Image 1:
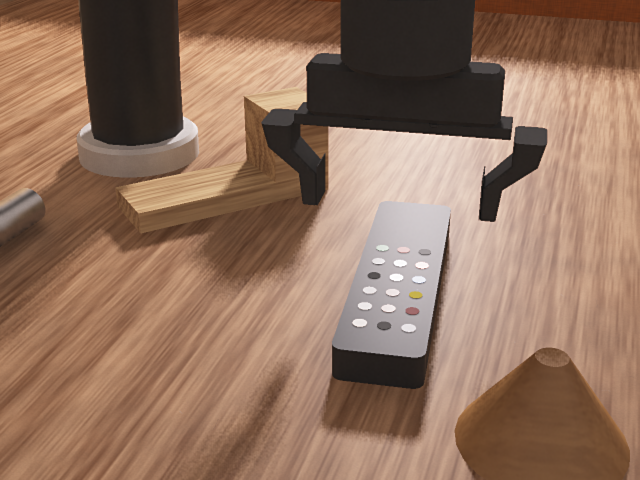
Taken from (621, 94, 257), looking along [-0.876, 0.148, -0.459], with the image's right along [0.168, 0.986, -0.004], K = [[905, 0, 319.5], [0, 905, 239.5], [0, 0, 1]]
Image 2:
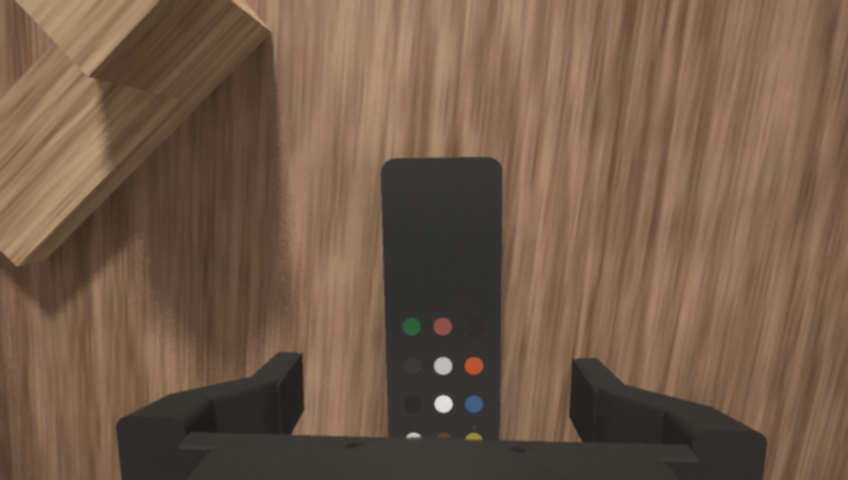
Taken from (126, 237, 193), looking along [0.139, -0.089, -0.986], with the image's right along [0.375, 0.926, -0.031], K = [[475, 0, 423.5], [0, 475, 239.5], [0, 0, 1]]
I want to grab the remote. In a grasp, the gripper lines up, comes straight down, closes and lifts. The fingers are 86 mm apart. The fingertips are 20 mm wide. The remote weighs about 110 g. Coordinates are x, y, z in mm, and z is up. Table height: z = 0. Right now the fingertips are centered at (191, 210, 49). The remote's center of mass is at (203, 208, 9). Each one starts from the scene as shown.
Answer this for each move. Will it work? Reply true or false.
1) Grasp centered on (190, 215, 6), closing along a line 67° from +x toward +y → true
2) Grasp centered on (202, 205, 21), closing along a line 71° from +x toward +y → false
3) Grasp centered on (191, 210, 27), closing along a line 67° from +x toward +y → false
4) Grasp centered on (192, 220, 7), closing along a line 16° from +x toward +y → false
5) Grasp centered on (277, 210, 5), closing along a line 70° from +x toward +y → false
